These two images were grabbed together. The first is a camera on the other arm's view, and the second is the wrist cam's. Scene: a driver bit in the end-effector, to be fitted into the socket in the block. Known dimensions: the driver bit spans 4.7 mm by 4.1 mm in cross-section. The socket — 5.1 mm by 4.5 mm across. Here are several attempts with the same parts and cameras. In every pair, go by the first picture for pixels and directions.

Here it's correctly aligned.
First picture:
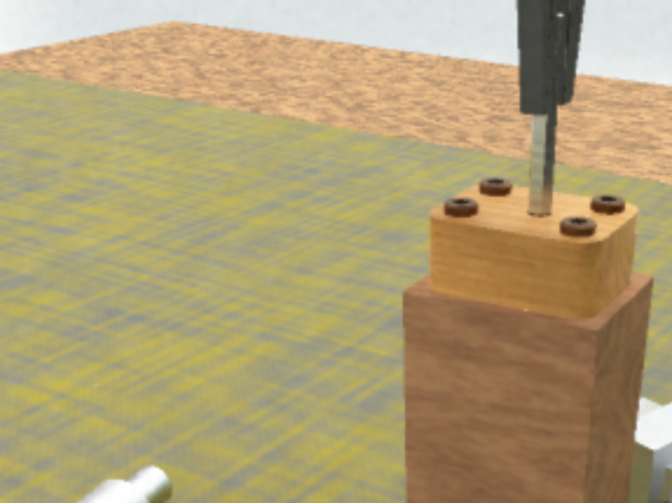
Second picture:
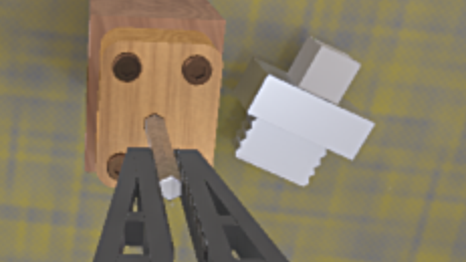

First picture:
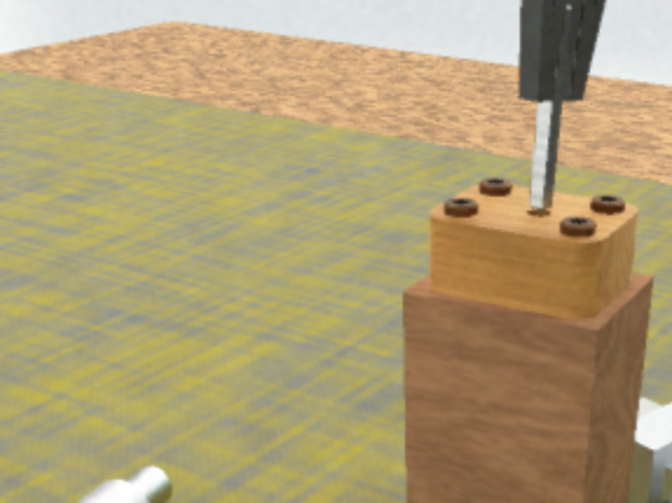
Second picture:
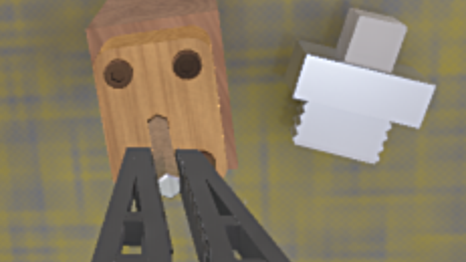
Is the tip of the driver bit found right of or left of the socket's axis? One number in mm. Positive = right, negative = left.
0.0
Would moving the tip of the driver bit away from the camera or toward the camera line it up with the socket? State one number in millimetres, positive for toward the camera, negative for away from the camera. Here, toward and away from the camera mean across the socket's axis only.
0.0

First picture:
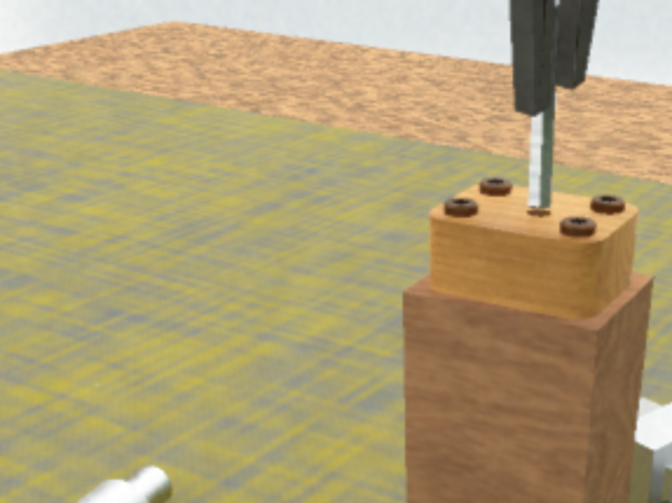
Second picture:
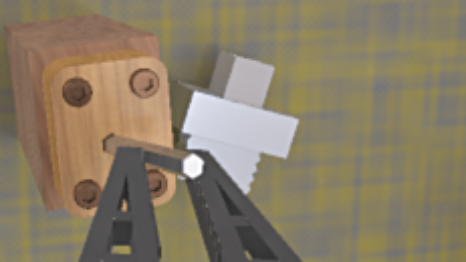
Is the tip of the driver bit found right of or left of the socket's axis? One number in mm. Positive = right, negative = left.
0.0
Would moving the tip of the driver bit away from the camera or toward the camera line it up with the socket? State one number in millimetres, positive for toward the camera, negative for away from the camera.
0.0

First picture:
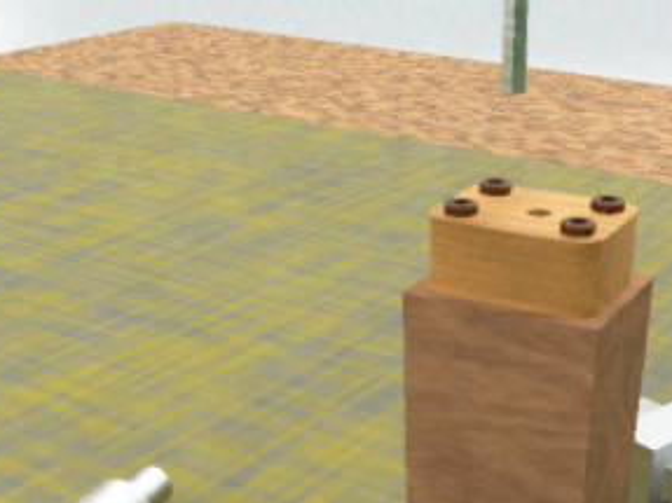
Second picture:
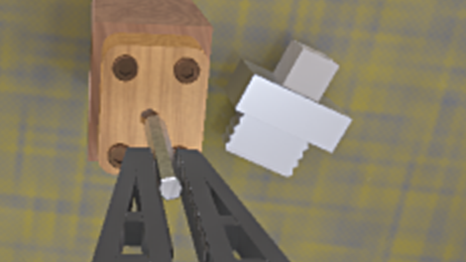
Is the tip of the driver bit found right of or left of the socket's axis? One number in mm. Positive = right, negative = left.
-5.6
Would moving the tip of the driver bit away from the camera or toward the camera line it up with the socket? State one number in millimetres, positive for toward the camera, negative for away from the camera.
1.4

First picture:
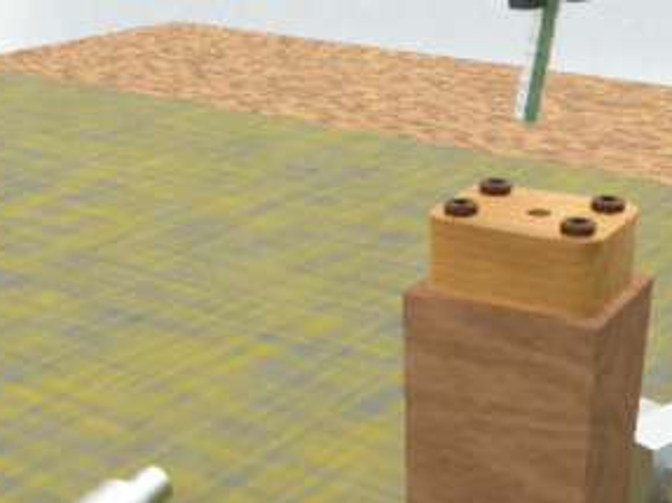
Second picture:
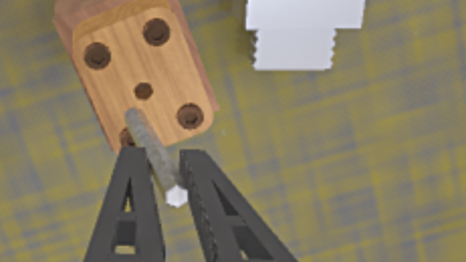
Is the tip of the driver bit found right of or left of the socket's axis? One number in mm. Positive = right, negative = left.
-3.3
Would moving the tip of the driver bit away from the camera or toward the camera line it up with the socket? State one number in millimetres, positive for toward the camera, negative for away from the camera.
-2.1
